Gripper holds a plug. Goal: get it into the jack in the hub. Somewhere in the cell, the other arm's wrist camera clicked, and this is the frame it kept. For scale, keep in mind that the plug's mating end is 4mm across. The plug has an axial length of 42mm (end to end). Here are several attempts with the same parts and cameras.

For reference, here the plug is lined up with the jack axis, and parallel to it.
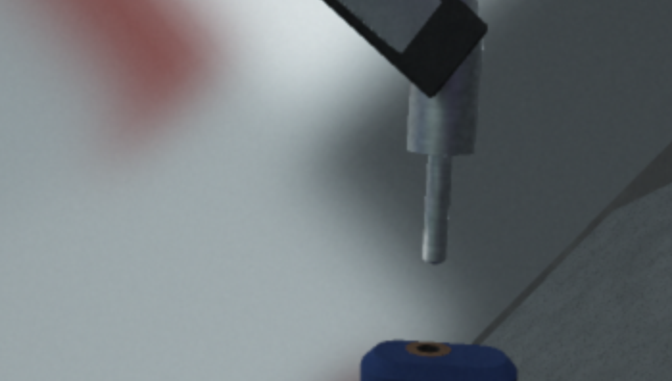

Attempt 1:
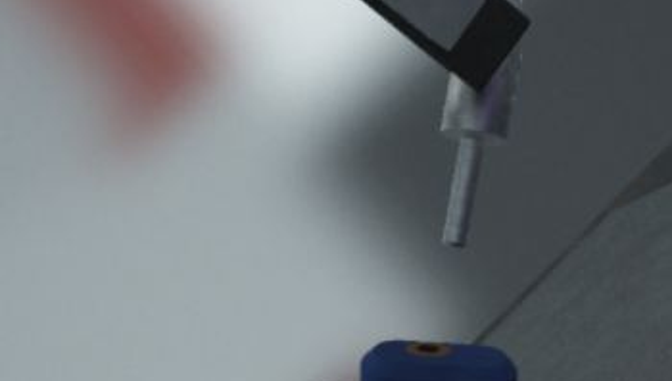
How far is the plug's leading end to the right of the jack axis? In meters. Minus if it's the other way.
0.0032
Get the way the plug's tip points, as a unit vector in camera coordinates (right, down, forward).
[-0.17, 0.98, 0.10]

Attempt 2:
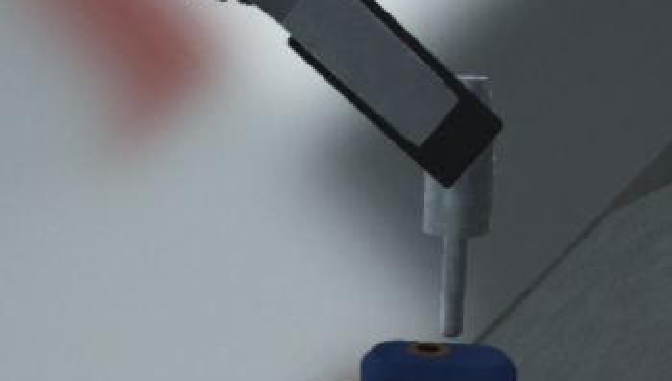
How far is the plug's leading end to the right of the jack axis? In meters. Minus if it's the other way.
0.0037
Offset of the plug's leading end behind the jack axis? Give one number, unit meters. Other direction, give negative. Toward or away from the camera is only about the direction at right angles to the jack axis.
-0.0002
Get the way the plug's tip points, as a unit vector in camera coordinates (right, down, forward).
[-0.02, 0.91, 0.40]

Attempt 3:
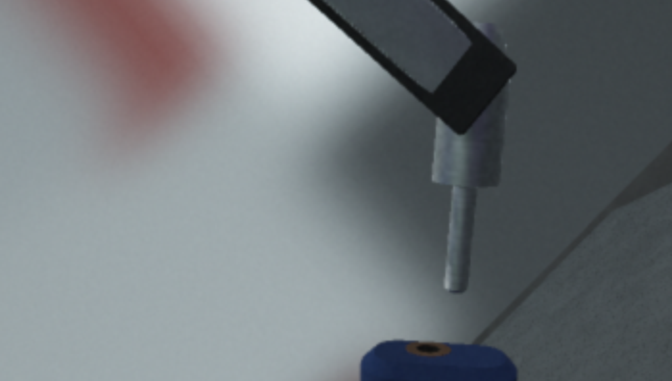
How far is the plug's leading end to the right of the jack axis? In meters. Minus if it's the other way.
0.0040
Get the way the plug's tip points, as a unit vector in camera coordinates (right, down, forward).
[-0.06, 0.93, 0.37]
